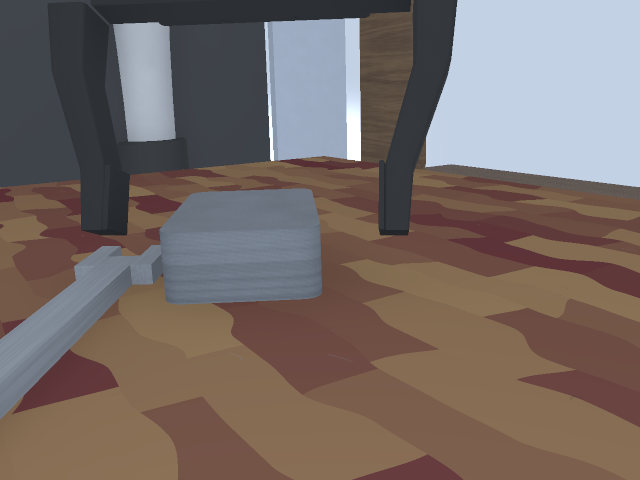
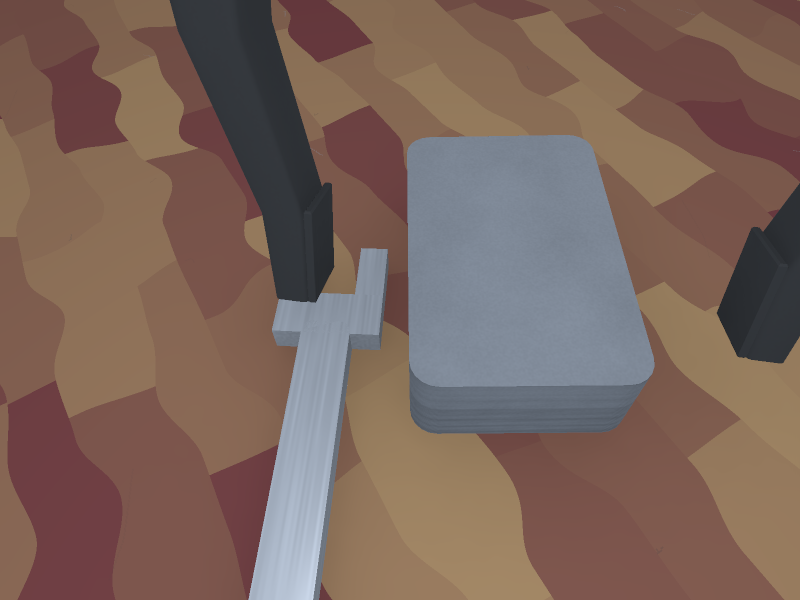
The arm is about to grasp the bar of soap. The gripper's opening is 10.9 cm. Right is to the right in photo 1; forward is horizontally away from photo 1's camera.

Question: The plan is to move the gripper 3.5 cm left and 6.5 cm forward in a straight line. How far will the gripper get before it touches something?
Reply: About 5.3 cm
